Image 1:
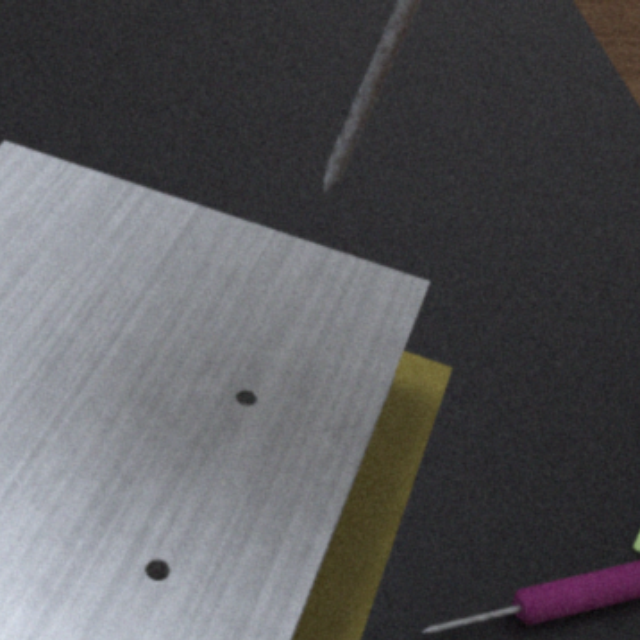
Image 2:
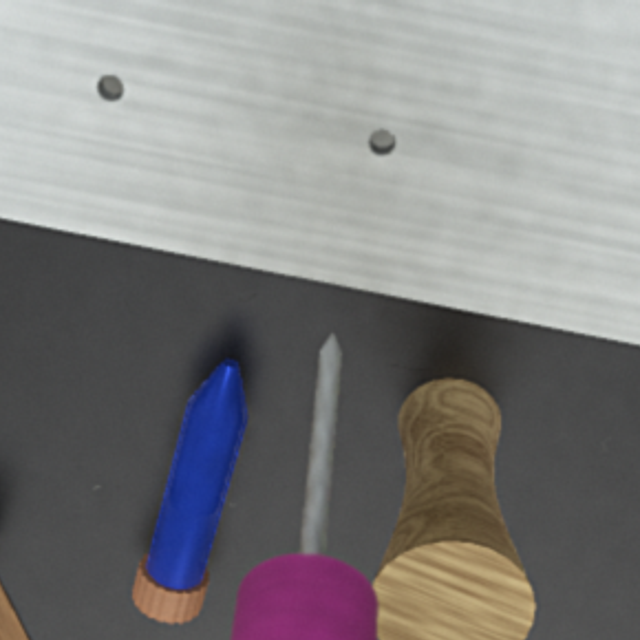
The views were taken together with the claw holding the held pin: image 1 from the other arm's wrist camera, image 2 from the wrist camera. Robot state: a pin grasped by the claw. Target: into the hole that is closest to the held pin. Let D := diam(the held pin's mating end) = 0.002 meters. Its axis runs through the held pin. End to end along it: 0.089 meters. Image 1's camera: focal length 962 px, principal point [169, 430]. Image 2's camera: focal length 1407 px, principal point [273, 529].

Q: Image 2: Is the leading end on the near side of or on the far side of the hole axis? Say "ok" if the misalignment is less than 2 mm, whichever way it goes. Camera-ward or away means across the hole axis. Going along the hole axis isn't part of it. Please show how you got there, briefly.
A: Image 2: leading end at [332, 334], hole at [382, 143]
Image 1: leading end at [324, 191], hole at [246, 397]
Let g be the gap along the axis, d the offset away from image 2's camera, and s the offset to the right in image 2
s ≈ -2.7 mm
In image 2 it looks 17.2 mm out along the axis: 0.34 g + 0.94 d + 0.02 s = 17.2
In image 1 it looks 23.5 mm out along the axis: 0.66 g - 0.09 d + 0.75 s = 23.5
Solving: g = 39.2 mm, d = 4.2 mm
Answer: far side
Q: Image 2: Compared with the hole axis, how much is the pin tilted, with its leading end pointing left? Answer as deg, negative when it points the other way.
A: 1
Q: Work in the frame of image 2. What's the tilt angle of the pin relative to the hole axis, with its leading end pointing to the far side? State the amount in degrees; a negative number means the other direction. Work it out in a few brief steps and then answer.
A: If it were straight, the pin would be seen about 27° from end-on
It's seen about 36° from end-on
Its rear end leans 36 - 27 = 9° to the far side, so its leading end points to the near side
Answer: -9
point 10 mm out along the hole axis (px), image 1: [255, 349]
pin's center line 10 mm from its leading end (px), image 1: [359, 114]
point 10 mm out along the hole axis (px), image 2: [378, 175]
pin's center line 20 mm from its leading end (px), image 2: [318, 479]
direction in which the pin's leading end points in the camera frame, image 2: [0.09, -0.69, 0.72]
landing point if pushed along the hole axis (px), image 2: [354, 177]
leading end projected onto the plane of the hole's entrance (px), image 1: [271, 419]
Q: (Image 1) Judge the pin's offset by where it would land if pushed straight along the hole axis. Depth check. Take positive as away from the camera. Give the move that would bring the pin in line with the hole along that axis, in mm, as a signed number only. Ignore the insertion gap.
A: +3.1
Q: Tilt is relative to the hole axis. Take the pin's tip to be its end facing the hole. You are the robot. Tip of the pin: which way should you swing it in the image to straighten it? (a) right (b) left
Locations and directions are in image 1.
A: a
